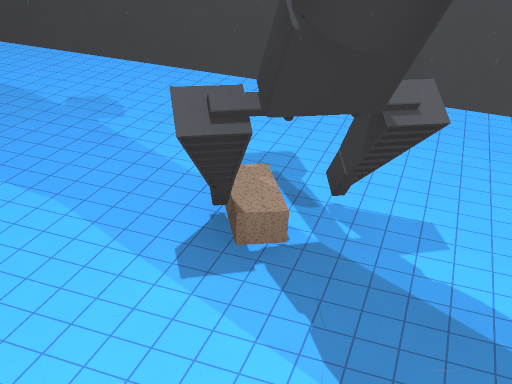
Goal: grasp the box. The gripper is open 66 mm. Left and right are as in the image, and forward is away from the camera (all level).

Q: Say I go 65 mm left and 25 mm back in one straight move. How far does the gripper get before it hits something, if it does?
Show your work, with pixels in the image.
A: Path of the gripper's tip: [278, 187] to [167, 202]
Height above the table: 22 mm to 22 mm
After 34 mm, a finger hits the box at [280, 192].
Answer: About 34 mm
